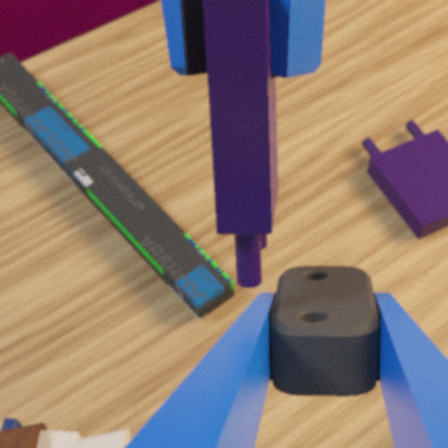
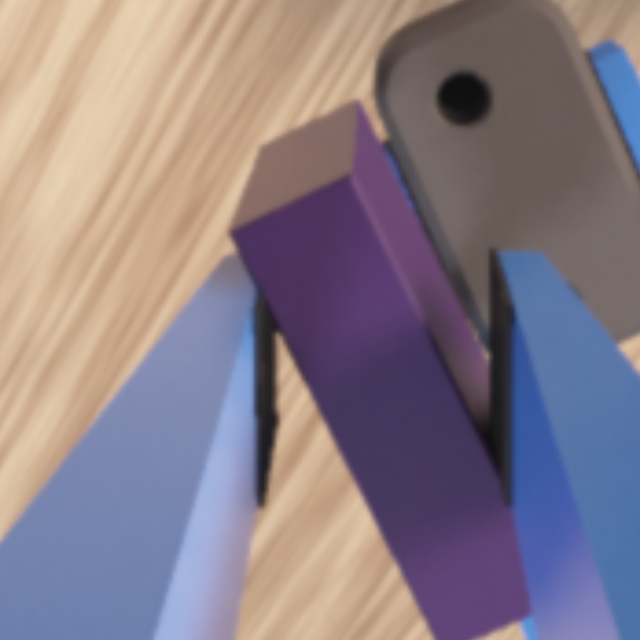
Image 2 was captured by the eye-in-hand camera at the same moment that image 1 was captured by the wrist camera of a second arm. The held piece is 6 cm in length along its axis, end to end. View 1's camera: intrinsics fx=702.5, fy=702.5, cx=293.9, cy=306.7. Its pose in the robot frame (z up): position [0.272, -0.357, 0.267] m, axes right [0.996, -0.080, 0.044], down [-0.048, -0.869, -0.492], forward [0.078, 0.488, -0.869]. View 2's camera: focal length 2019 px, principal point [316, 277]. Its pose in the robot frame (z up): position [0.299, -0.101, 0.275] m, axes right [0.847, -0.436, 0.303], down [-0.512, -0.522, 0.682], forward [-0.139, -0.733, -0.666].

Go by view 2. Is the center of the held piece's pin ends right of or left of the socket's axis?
left

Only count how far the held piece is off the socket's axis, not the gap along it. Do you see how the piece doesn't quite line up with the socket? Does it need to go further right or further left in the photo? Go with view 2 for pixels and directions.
It needs to go further right.

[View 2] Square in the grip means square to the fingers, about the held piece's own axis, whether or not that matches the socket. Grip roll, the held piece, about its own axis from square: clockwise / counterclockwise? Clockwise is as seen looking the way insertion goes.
counterclockwise

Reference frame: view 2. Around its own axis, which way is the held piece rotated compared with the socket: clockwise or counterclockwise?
counterclockwise

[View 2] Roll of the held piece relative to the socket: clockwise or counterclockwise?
counterclockwise

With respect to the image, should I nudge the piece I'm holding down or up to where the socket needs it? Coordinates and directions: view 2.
up

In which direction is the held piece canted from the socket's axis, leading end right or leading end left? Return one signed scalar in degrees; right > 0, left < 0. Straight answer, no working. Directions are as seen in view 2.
0

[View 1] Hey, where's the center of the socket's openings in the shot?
[313, 294]

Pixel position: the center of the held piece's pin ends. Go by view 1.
[253, 265]

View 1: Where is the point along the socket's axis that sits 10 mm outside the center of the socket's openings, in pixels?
[313, 254]

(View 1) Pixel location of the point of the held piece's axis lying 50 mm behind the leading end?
[244, 36]

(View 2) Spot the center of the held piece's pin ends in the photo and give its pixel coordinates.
[393, 266]

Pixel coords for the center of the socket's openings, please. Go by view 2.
[508, 205]

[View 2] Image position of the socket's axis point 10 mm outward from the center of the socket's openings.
[514, 222]

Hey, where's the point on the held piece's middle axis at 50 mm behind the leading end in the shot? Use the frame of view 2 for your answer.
[397, 389]

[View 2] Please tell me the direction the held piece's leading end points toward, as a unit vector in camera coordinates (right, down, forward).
[0.03, -0.21, 0.98]

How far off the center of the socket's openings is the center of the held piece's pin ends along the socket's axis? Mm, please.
7 mm

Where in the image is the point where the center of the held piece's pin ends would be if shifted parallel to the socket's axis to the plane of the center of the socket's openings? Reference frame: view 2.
[393, 253]

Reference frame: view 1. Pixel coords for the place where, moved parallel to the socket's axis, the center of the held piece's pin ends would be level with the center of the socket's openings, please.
[254, 293]
